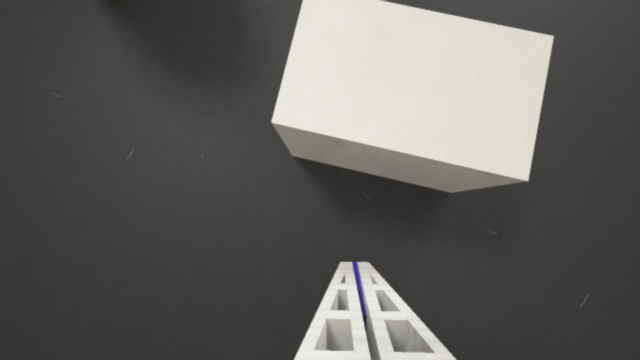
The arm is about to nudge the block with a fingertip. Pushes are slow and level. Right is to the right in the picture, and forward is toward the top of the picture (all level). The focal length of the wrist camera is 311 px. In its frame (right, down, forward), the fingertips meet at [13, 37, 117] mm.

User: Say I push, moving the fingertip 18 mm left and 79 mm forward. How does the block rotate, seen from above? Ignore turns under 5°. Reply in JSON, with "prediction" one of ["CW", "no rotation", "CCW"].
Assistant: {"prediction": "CW"}
